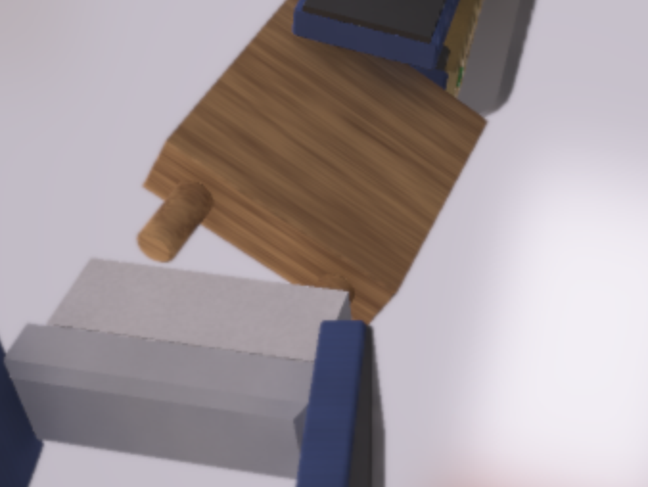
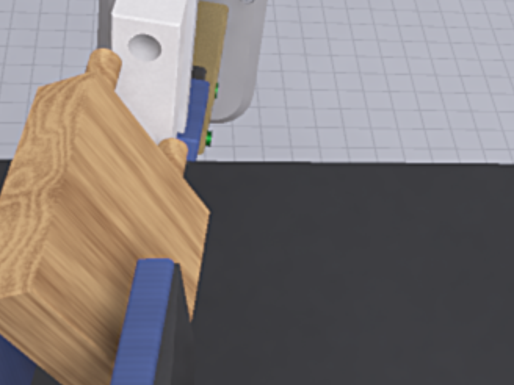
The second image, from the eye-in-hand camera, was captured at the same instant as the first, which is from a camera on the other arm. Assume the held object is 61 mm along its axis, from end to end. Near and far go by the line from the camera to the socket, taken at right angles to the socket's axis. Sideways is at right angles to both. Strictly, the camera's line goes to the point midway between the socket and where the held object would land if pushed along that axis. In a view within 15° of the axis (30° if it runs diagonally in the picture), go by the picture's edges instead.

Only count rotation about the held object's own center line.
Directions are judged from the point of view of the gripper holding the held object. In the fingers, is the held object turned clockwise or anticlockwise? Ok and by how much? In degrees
21 degrees anticlockwise
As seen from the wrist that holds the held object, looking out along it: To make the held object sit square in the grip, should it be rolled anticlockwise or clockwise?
Clockwise
